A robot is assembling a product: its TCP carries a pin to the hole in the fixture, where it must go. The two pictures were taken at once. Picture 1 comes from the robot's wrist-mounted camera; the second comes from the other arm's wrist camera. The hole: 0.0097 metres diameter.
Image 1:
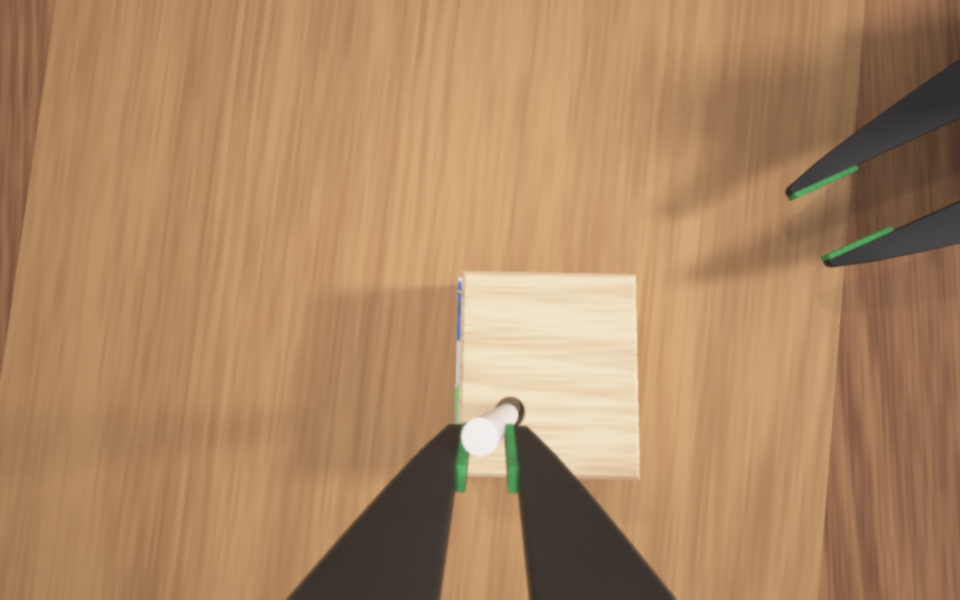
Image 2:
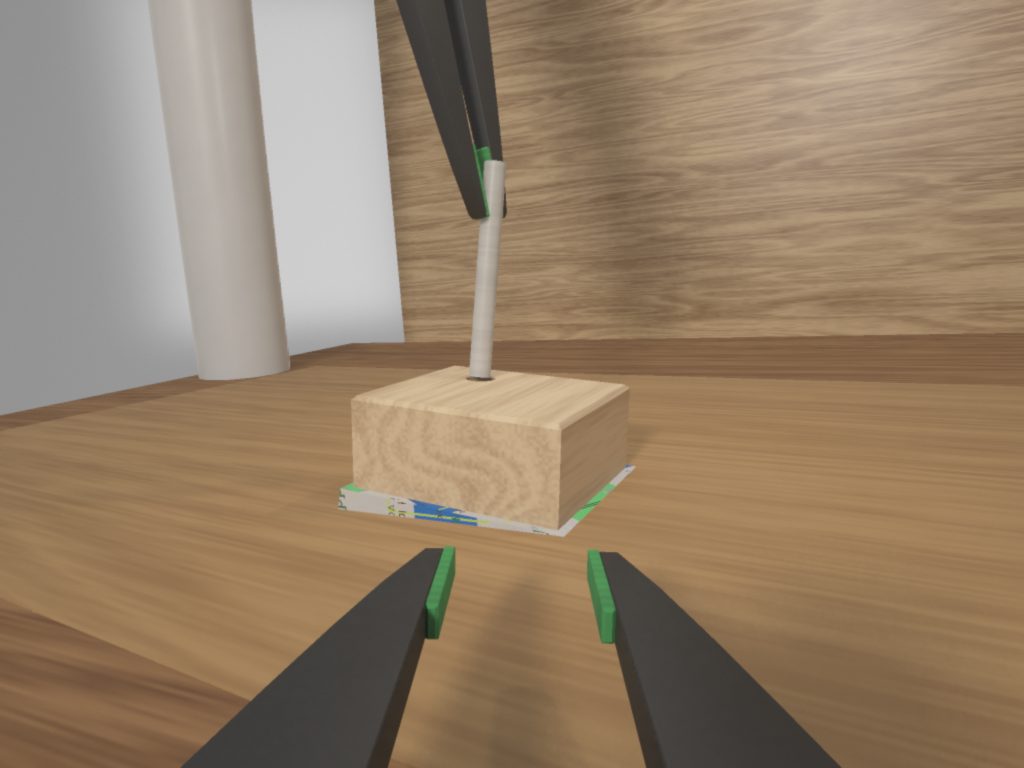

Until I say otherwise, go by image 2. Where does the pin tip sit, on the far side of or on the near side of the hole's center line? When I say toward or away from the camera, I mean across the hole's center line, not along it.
Far side
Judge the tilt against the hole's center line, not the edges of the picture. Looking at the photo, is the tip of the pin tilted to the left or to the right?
To the left.
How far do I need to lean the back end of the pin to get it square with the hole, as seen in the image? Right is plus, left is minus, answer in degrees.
-4°
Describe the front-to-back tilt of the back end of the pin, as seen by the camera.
Leaning away from the camera
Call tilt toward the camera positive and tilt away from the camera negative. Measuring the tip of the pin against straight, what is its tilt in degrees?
+5°
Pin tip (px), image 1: (506,414)
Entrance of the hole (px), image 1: (510,411)
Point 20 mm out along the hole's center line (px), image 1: (512,417)
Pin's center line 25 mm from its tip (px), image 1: (500,420)
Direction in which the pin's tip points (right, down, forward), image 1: [0.12, 0.15, 0.98]
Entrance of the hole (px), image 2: (480,378)
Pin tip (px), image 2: (479,375)
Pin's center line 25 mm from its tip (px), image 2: (485,302)
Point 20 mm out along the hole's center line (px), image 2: (481,319)
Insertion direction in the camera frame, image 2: [-0.02, 0.98, 0.21]
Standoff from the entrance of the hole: 0.5 mm
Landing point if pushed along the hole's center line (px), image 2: (479,377)
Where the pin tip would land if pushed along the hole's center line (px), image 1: (506,414)
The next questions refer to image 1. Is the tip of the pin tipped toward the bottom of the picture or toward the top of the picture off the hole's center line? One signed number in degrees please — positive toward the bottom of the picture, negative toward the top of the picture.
1
